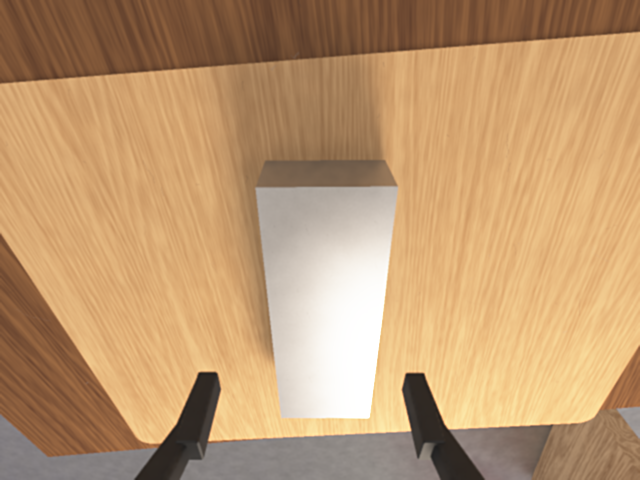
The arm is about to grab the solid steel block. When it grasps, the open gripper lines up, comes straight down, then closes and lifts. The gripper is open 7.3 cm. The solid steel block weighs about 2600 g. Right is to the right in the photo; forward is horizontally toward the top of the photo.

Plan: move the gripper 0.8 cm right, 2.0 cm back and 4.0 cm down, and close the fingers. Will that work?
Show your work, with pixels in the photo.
Open fingertips: (257, 337) and (396, 338)
Their height above the table: 4.1 cm
Way in: clear.
Between the pads: nothing. They close 0.8 cm short of it.
Answer: No.
